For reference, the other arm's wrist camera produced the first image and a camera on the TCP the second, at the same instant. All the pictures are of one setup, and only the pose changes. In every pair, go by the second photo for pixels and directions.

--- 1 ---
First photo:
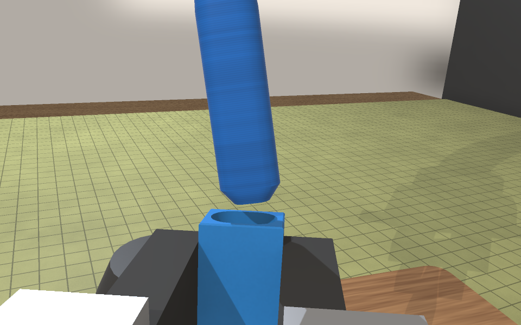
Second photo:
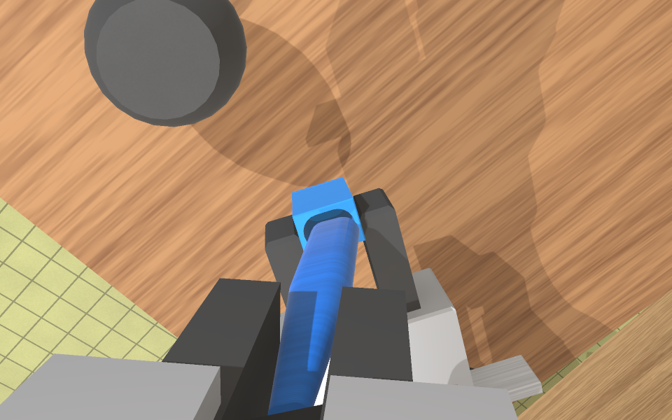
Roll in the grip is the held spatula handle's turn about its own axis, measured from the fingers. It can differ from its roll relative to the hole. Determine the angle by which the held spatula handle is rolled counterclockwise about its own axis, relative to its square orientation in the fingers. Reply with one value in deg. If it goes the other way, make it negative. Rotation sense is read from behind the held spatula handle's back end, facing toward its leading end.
18
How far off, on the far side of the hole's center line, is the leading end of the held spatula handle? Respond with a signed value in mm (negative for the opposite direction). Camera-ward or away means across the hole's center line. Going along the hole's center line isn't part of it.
-0.2
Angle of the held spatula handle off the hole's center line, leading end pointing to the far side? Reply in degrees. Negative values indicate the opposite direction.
0
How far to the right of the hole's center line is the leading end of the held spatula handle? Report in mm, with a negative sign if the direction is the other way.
1.9
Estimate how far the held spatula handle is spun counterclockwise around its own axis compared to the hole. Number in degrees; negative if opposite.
0
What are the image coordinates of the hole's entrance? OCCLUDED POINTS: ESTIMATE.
(329, 228)
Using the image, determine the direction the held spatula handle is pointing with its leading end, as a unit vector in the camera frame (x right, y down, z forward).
[0.08, -0.28, 0.96]

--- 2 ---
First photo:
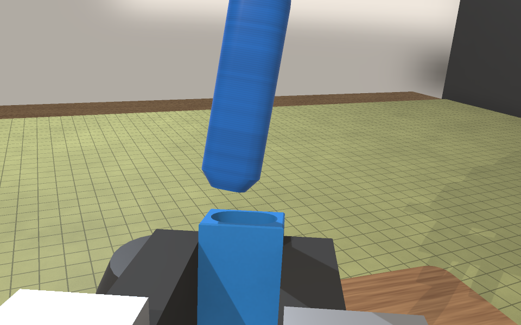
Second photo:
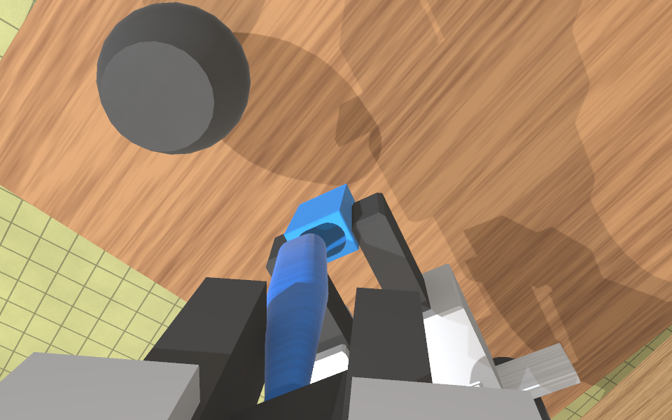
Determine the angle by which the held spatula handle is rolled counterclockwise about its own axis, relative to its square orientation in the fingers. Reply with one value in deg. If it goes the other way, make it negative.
24
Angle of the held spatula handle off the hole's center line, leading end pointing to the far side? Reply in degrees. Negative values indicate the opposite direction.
7
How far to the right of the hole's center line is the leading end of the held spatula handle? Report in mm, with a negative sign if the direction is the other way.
-5.1
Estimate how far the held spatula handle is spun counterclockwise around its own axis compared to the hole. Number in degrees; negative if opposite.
-4
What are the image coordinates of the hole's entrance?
(321, 242)
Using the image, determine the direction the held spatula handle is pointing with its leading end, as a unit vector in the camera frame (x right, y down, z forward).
[-0.03, -0.18, 0.98]

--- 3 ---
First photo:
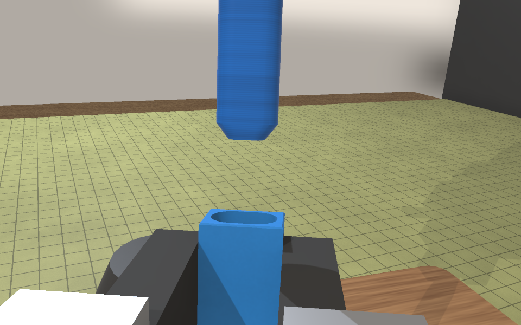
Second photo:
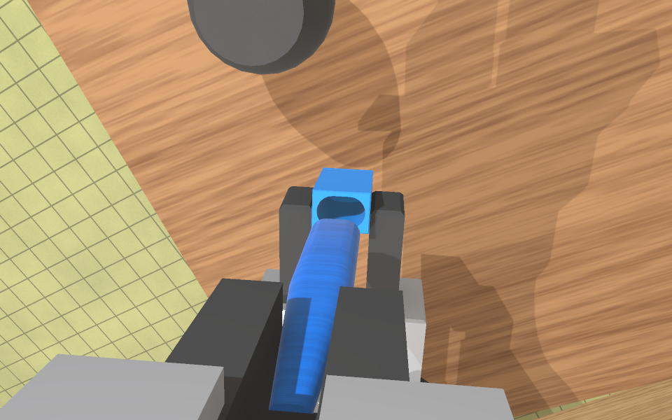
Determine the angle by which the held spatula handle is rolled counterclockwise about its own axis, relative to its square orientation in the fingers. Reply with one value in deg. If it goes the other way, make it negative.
0
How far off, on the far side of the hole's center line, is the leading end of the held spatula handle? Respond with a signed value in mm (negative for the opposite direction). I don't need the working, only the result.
0.0
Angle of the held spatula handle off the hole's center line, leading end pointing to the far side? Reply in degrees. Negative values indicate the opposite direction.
0
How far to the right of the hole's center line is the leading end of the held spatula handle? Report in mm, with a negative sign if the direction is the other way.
0.0
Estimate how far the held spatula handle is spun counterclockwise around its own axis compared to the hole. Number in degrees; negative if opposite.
0
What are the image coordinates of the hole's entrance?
(340, 212)
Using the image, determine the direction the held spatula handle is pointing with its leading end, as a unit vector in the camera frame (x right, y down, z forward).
[0.08, -0.28, 0.96]

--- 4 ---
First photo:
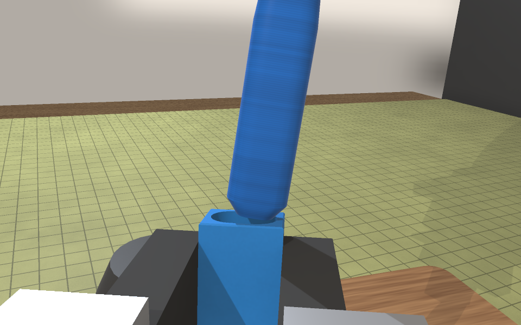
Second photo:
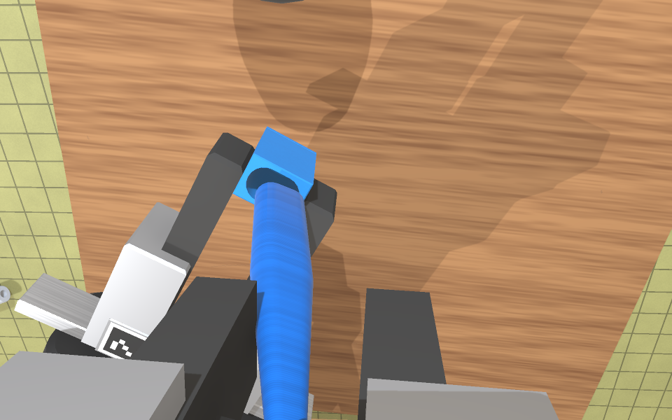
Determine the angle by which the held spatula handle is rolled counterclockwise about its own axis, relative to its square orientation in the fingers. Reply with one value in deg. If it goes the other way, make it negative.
-25
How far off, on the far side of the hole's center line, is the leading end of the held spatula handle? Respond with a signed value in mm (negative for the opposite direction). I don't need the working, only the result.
0.9
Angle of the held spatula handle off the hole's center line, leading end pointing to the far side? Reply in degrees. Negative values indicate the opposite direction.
-3
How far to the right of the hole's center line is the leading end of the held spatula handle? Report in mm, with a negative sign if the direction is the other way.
2.5
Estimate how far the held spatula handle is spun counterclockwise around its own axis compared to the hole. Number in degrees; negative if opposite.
4
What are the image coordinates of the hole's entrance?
(272, 189)
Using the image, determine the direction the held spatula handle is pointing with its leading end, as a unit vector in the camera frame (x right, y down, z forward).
[-0.10, -0.44, 0.89]
